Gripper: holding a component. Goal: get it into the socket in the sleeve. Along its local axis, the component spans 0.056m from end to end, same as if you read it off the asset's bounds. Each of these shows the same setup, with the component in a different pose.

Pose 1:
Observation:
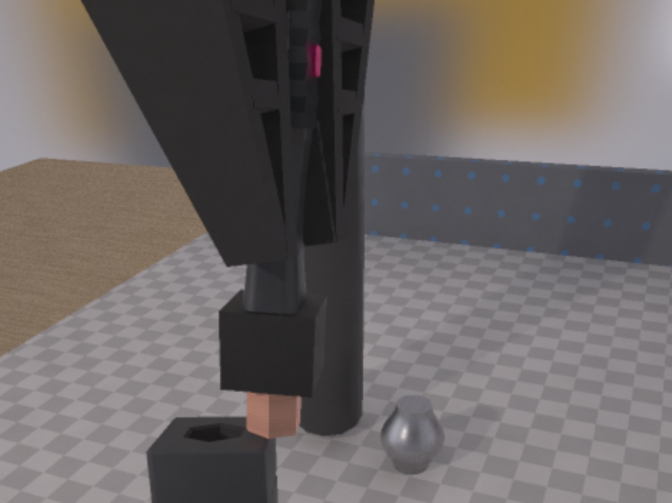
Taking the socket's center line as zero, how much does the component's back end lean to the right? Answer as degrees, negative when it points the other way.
2
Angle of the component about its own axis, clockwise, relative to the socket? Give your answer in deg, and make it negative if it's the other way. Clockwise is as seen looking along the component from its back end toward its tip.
6
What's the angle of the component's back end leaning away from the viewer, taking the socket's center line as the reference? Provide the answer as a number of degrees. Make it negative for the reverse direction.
-8
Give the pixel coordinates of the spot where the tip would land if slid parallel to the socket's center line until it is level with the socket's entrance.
[274, 431]

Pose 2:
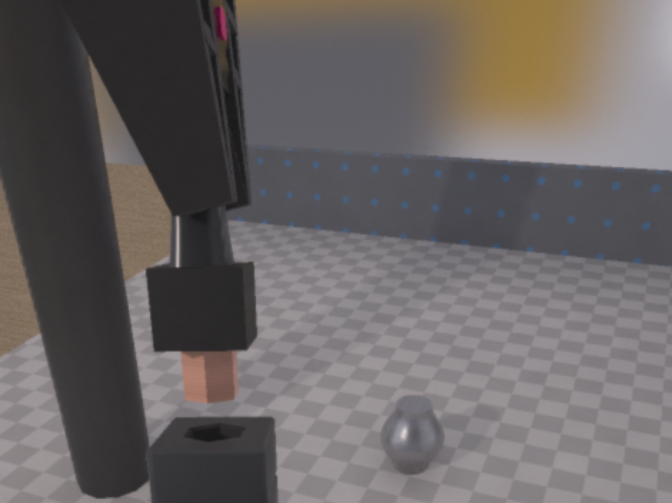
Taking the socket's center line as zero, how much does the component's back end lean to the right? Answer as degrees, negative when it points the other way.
0
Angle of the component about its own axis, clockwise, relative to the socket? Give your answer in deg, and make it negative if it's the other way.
0
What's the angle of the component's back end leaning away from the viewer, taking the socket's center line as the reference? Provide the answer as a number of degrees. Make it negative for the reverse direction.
0
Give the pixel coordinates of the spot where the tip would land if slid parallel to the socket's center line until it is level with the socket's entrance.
[215, 432]

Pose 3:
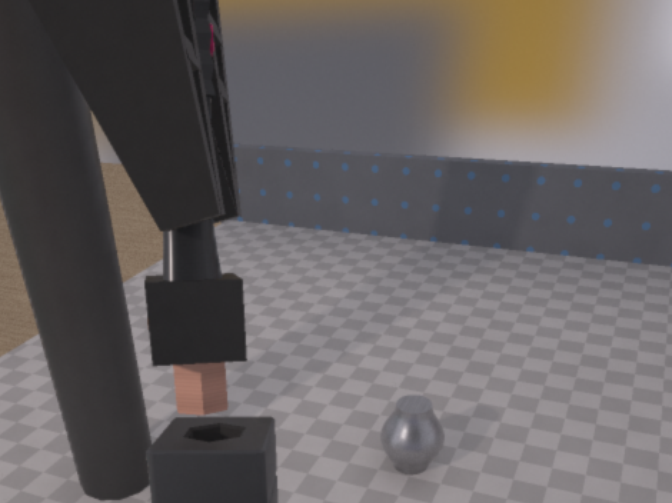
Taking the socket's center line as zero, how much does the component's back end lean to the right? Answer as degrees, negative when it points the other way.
0
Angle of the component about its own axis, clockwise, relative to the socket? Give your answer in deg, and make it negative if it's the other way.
-14
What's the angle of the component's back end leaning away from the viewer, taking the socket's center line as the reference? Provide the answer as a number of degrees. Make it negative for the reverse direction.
0
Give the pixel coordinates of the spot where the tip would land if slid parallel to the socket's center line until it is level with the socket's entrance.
[204, 433]

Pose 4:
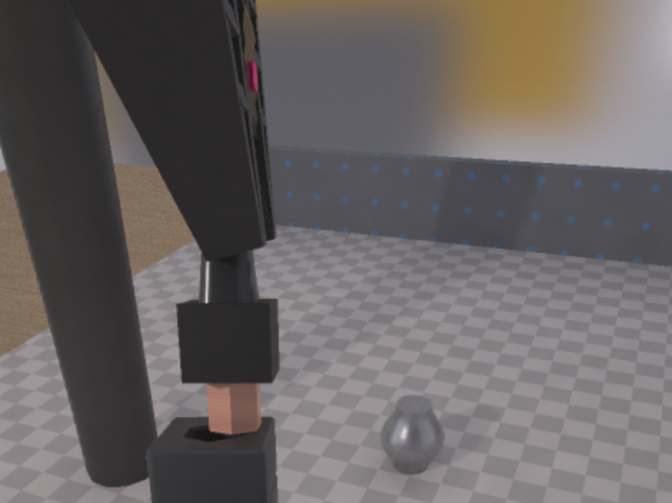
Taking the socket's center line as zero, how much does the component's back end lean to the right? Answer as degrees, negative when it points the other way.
1
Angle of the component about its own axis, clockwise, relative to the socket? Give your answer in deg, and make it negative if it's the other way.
0
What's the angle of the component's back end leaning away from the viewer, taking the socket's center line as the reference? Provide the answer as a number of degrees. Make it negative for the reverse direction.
3
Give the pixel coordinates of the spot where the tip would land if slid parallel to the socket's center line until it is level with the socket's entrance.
[236, 430]

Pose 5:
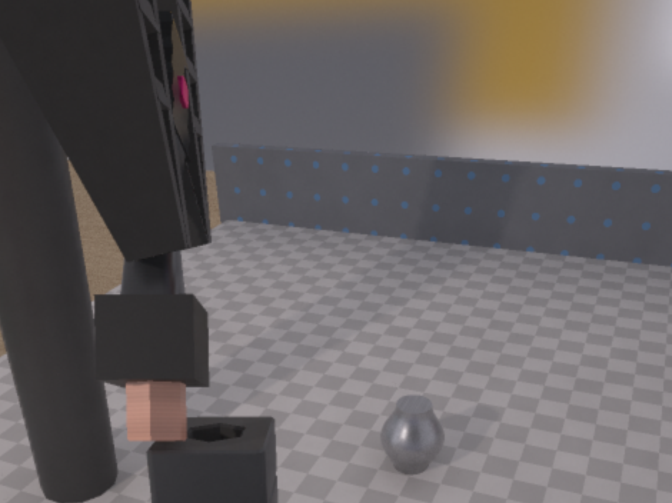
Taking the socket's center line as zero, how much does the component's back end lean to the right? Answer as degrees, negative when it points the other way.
4
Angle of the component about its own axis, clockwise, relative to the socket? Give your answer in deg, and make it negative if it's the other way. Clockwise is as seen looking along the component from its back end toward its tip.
-3
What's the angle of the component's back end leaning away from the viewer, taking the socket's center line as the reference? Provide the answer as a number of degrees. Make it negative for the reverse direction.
17
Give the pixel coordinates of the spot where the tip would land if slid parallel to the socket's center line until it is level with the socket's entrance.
[158, 450]
